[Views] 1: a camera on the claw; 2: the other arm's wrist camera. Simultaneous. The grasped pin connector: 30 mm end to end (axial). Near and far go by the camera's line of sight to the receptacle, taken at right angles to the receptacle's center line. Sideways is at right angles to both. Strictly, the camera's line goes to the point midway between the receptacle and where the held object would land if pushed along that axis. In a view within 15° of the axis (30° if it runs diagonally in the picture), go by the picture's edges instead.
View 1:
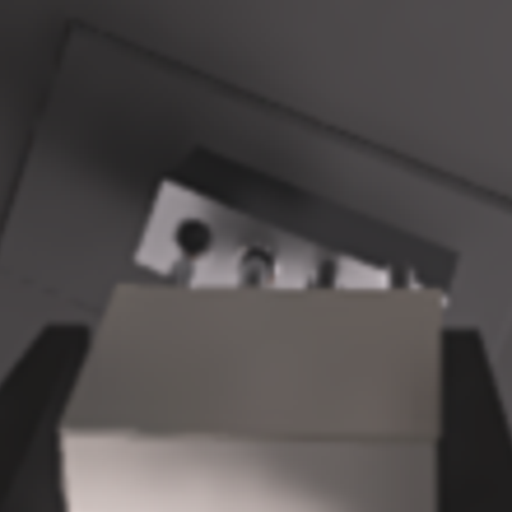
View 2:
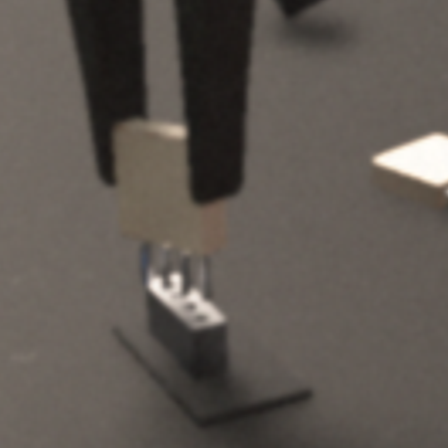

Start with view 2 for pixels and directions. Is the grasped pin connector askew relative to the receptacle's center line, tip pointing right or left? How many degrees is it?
0.3° right

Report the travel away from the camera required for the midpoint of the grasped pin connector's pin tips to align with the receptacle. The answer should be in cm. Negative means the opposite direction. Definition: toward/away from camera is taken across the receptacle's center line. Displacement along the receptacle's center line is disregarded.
0.05

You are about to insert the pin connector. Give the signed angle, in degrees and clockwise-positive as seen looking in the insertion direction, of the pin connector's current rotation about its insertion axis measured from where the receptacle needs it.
-21.1°

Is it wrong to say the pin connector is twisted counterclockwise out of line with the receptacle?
No

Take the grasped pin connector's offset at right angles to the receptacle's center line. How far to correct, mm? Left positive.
-1.4 mm

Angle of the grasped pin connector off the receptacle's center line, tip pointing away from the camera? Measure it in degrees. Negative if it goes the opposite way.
-7.3
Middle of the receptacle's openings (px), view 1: (289, 279)
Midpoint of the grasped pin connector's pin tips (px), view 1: (291, 271)
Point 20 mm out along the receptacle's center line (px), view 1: (230, 383)
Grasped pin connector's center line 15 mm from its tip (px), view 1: (272, 366)
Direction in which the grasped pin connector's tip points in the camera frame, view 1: [0.00, -0.23, 0.97]
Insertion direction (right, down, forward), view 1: [0.10, -0.15, 0.98]
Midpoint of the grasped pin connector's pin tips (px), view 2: (176, 291)
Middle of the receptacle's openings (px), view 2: (184, 300)
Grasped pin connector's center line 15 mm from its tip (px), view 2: (171, 211)
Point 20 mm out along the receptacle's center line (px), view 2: (178, 198)
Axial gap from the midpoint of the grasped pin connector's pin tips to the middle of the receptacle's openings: 0.21 cm
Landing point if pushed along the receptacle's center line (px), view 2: (177, 302)
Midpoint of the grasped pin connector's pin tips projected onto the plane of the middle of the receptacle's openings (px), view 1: (296, 262)

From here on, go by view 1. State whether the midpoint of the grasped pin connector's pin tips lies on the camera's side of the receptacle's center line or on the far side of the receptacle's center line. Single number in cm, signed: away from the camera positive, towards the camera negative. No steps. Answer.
-0.15

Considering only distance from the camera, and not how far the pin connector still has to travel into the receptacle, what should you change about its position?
Move it farther from the camera
